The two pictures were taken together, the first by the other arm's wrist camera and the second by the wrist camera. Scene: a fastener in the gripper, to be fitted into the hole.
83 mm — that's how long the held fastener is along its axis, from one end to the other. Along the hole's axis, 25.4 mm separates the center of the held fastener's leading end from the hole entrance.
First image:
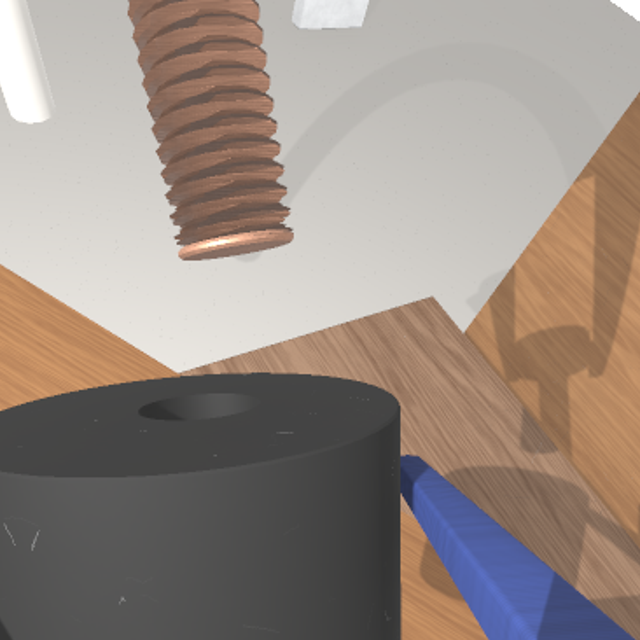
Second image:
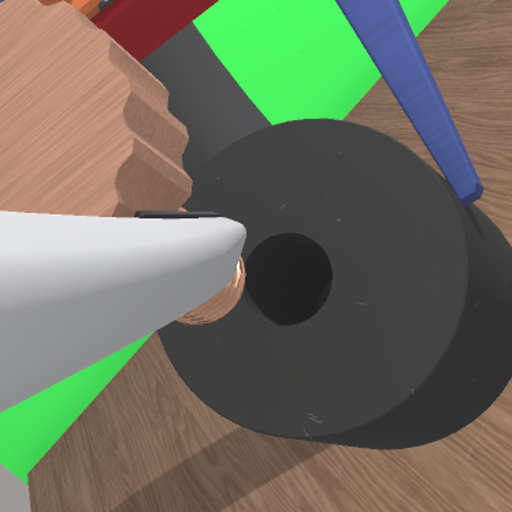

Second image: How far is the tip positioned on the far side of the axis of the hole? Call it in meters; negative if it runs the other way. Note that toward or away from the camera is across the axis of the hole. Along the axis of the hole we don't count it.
0.0051

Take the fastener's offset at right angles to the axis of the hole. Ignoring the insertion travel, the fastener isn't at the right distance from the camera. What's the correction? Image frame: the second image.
Bring it closer to the camera.

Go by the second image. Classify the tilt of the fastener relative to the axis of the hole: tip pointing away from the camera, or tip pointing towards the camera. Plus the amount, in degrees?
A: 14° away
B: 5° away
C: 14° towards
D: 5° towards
B

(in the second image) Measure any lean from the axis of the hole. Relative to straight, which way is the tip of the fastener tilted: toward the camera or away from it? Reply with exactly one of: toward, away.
away

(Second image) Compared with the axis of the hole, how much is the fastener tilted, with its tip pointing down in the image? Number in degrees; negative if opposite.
4

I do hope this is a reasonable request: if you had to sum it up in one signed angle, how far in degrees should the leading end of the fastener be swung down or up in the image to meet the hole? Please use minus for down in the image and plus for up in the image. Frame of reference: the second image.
+4°
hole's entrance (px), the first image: (199, 405)
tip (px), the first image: (237, 250)
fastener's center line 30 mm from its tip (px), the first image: (201, 48)
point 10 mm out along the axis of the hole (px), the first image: (194, 347)
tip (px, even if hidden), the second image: (200, 278)
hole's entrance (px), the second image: (285, 278)
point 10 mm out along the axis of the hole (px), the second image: (266, 270)
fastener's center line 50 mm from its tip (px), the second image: (87, 216)
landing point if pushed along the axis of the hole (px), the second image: (254, 298)
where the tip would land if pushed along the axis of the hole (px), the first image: (247, 401)

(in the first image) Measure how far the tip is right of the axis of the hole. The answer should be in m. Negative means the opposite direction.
0.0084

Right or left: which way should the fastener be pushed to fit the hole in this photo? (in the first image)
It should be pushed to the left.

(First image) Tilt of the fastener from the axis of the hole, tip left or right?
right
